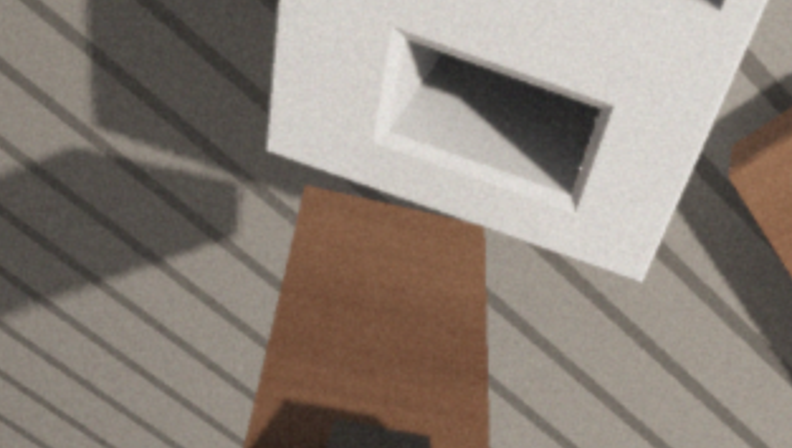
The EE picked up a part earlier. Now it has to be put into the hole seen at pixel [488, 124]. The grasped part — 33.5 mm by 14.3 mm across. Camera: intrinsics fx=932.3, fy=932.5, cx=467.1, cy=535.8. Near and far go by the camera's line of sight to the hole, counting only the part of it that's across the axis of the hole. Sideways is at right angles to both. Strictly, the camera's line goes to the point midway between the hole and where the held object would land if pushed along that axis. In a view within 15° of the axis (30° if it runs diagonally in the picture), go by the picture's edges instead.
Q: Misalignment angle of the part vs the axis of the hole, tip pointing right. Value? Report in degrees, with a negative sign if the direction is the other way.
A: -12
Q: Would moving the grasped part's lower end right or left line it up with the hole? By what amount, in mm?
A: right, 5.7 mm
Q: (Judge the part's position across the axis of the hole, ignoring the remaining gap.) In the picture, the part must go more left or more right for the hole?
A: More right
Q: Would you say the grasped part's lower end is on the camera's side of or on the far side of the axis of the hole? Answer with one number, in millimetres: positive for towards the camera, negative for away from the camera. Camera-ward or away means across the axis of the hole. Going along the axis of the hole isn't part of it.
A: -24.9
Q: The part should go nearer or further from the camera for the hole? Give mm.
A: Nearer, 24.9 mm.
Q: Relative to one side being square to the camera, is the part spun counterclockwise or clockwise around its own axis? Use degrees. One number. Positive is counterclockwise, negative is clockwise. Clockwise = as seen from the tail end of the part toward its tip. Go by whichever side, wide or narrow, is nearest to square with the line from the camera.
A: -5
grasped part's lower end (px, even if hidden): (389, 237)
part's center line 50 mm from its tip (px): (371, 410)
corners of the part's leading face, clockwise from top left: (309, 188), (479, 226), (463, 282), (302, 248)
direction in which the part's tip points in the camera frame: [0.00, -0.75, 0.67]
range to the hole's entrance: 18.2 cm
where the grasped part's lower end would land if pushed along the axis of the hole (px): (402, 215)
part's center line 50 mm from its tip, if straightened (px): (297, 395)
